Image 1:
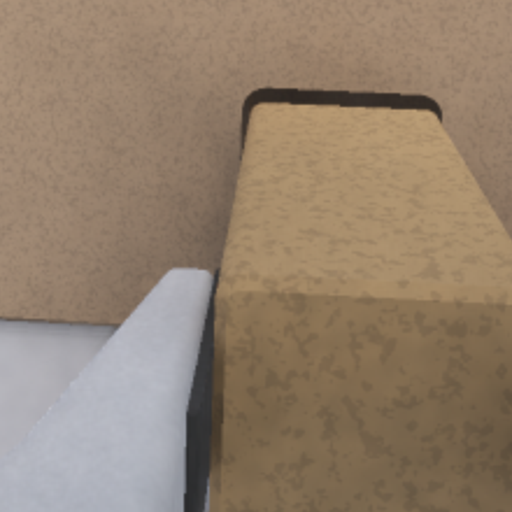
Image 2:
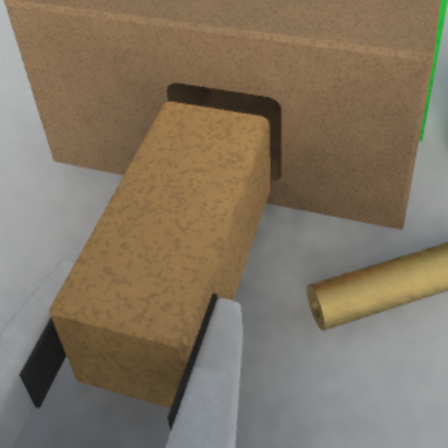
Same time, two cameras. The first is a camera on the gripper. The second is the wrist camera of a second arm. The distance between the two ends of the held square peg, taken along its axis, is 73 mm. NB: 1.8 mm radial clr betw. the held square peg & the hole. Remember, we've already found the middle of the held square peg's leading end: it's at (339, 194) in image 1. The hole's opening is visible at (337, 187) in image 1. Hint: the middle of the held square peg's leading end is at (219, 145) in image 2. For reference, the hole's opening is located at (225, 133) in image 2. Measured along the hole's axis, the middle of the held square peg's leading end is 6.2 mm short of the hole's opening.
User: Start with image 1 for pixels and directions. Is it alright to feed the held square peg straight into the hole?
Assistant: Yes. It's lined up and straight, so guide it straight in.
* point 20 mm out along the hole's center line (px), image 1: (343, 227)
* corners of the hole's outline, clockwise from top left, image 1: (242, 86), (444, 95), (429, 284), (236, 274)
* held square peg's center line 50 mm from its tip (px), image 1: (358, 329)
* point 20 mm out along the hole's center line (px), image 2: (205, 180)
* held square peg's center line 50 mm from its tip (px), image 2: (159, 282)
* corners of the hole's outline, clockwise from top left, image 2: (165, 80), (281, 98), (281, 183), (177, 163)
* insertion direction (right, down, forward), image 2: [0.29, -0.62, 0.72]
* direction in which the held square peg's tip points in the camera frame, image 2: [0.29, -0.63, 0.72]
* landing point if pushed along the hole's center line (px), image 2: (225, 132)
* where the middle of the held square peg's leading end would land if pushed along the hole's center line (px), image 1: (337, 183)
